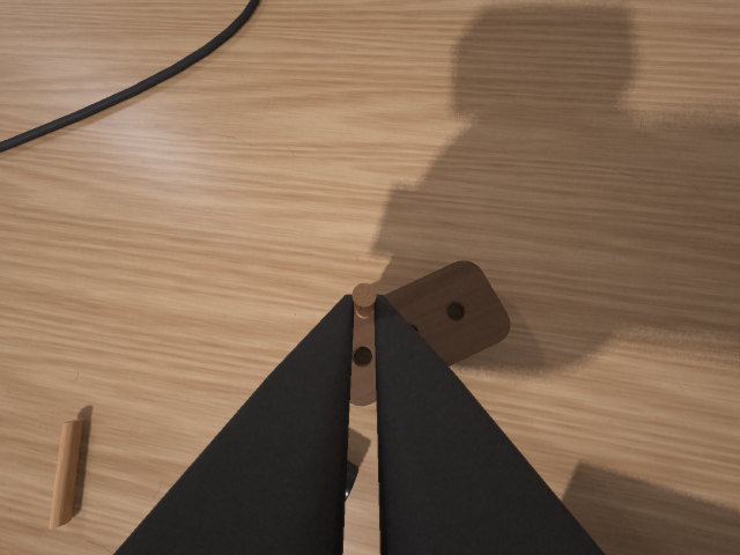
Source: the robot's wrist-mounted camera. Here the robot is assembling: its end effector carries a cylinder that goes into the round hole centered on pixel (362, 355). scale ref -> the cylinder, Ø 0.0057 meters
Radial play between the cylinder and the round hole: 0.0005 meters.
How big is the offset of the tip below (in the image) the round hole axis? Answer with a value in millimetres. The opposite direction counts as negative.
-16
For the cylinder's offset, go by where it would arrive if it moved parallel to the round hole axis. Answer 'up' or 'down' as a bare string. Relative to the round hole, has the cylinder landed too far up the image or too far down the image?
up
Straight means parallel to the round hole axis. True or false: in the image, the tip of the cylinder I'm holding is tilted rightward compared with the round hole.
False
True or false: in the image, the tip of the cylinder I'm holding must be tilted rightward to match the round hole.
True
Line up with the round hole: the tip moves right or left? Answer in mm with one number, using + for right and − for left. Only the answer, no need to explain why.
-1
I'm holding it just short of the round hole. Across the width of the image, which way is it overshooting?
To the right.
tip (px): [364, 310]
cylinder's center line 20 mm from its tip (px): [364, 303]
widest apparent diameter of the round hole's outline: 19 px
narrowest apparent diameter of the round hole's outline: 18 px
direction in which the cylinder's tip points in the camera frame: [-0.02, 0.22, 0.97]
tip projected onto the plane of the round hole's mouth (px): [364, 311]
